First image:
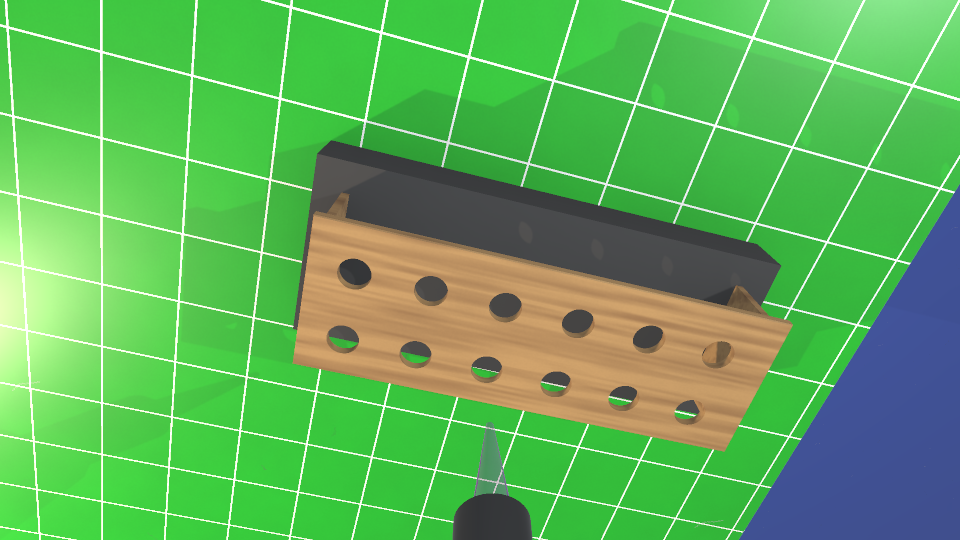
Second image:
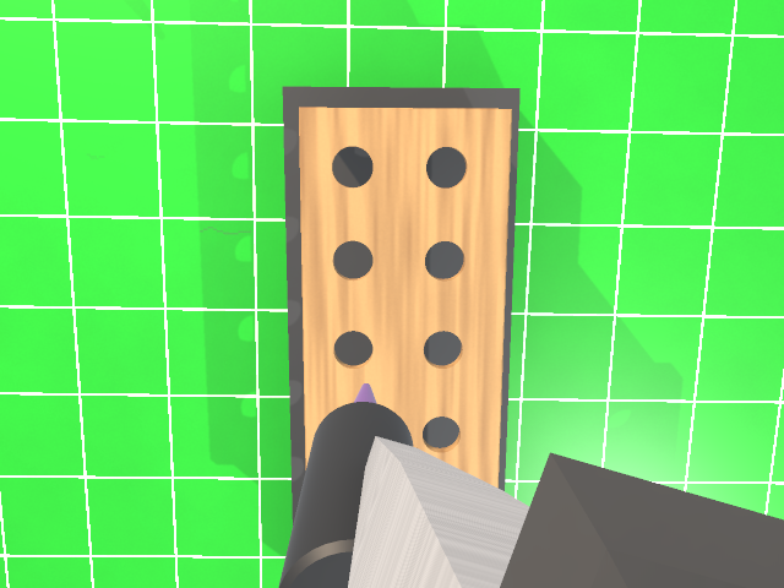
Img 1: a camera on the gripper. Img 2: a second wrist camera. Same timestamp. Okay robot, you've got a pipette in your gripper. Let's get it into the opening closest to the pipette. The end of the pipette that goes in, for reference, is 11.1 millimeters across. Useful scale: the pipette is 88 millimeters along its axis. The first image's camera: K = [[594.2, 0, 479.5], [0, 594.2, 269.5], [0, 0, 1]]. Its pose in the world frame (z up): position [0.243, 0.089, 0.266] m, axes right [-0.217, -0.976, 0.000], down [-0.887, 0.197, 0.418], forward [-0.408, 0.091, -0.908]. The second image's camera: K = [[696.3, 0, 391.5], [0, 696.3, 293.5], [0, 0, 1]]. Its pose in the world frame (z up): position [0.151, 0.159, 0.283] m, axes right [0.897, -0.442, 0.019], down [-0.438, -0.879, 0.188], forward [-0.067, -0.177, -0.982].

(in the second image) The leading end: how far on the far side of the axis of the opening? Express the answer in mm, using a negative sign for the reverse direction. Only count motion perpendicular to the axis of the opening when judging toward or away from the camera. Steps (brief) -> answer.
The second image: leading end at (366, 387), opening at (353, 350)
The first image: leading end at (489, 424), opening at (486, 369)
Let g be the gap along the axis, d the offset away from the second image's camera, and s the offset to the right in the second image
s ≈ 4.4 mm
In the second image it looks 8.7 mm out along the axis: 0.27 g + 0.96 d - 0.04 s = 8.7
In the first image it looks 16.8 mm out along the axis: 0.56 g + 0.29 d - 0.77 s = 16.8
Solving: g = 36.6 mm, d = -1.0 mm
Final answer: -1.0
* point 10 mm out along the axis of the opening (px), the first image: (486, 385)
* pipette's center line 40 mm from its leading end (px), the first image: (492, 529)
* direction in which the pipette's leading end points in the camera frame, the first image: [0.00, -0.42, 0.91]
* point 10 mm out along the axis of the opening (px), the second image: (352, 359)
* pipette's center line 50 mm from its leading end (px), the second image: (361, 478)
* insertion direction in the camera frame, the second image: [-0.02, -0.19, 0.98]
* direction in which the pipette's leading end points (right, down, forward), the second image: [-0.02, -0.19, 0.98]
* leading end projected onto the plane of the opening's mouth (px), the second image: (368, 348)
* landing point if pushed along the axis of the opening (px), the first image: (488, 359)
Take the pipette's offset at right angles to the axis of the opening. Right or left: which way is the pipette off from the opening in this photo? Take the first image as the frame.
It's off to the right.
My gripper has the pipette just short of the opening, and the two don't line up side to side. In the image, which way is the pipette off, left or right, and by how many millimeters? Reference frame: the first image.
Right, 0.7 mm
